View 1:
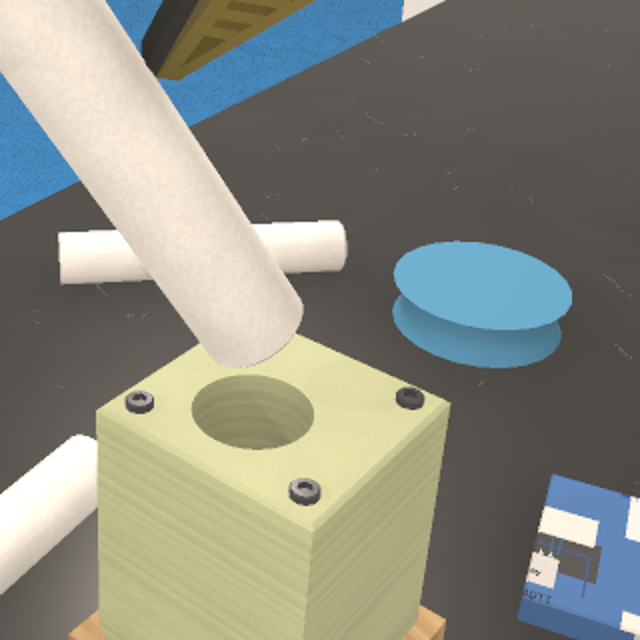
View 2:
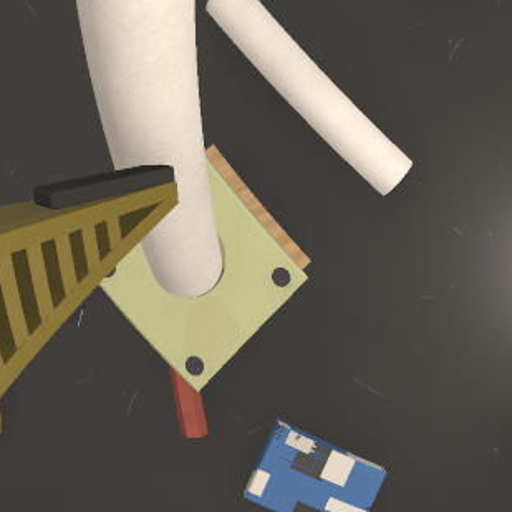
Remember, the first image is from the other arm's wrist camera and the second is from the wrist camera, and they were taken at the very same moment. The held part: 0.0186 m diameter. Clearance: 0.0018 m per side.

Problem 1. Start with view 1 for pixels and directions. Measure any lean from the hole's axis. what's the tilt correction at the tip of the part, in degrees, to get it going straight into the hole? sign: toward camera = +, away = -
+10°

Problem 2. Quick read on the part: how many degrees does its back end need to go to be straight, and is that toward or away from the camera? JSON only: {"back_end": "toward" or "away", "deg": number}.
{"back_end": "away", "deg": 10}

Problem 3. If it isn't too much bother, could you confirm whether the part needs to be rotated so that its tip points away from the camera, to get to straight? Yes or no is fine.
No

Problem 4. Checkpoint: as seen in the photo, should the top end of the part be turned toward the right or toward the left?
right

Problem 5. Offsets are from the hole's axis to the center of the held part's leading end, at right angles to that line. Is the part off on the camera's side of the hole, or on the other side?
the other side
